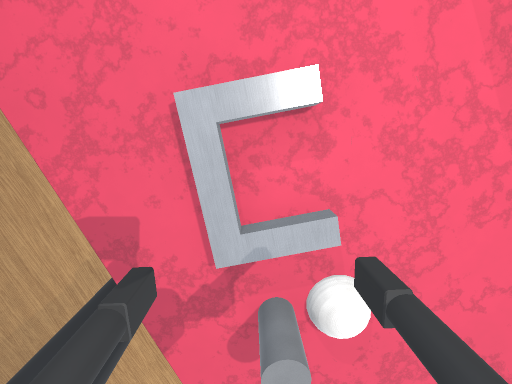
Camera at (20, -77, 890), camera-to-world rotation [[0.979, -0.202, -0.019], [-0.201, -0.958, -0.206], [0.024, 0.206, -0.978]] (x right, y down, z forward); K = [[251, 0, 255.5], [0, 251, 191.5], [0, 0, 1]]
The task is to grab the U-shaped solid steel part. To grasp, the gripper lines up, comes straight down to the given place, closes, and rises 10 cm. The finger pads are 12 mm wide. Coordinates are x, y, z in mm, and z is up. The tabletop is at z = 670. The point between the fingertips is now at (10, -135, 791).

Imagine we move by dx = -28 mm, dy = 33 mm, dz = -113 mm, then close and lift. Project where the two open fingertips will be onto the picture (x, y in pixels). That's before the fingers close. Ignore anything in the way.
(161, 180) and (262, 175)

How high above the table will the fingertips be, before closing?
8 mm

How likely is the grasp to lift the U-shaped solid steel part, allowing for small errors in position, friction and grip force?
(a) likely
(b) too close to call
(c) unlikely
b

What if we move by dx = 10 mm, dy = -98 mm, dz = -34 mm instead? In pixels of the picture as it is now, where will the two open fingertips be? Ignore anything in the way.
(232, 383) and (365, 376)

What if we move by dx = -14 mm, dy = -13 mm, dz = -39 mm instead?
(162, 269) and (307, 262)
